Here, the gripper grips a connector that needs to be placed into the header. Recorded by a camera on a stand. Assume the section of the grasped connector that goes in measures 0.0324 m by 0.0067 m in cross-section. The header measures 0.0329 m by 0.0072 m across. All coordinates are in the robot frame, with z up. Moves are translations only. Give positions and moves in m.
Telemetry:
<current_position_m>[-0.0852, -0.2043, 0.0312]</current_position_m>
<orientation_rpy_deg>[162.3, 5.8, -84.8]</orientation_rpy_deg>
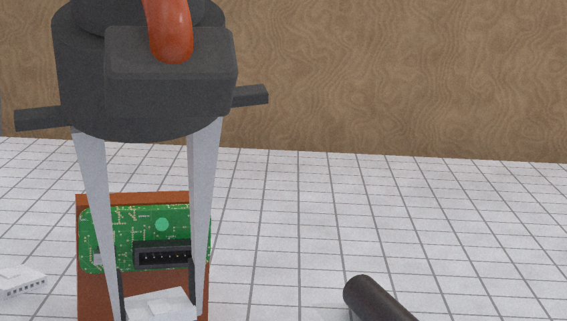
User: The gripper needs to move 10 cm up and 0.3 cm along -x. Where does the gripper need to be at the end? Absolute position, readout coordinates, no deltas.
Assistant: [-0.0882, -0.2043, 0.1312]
